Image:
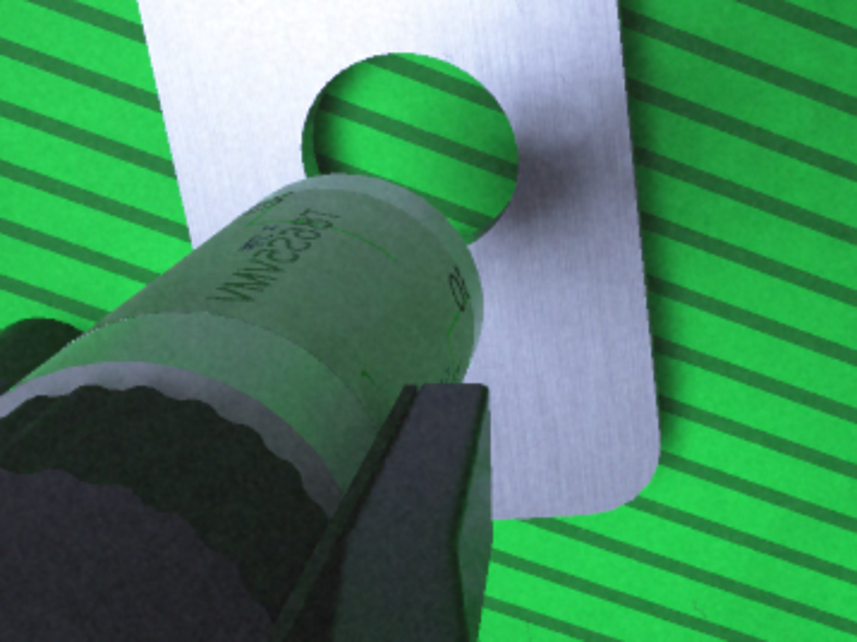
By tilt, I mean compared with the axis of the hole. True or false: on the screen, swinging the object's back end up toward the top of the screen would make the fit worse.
True
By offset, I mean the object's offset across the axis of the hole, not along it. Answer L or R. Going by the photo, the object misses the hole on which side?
R
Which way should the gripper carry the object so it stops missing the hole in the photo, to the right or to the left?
It should carry it to the left.
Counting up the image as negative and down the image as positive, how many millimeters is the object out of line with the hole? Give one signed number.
+5.7 mm
